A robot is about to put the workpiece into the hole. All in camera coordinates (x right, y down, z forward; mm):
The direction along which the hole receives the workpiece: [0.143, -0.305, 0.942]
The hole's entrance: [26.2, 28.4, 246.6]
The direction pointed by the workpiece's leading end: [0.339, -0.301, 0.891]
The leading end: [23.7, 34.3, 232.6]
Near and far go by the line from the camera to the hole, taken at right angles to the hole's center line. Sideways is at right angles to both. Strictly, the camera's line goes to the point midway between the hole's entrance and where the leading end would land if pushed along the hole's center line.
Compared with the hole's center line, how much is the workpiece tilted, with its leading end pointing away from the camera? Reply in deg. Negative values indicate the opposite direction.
-1
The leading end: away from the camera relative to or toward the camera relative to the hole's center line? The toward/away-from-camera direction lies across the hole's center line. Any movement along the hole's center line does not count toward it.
away
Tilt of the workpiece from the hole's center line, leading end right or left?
right
